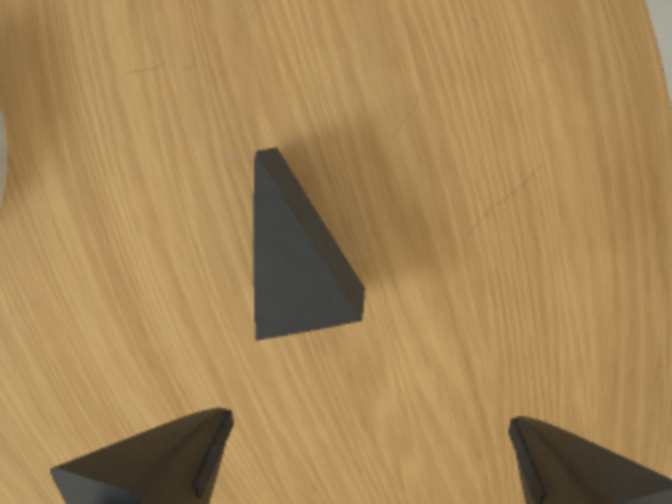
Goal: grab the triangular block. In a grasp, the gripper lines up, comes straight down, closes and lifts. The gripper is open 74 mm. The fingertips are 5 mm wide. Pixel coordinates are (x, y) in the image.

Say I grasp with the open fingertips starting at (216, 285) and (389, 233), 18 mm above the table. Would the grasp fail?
No.
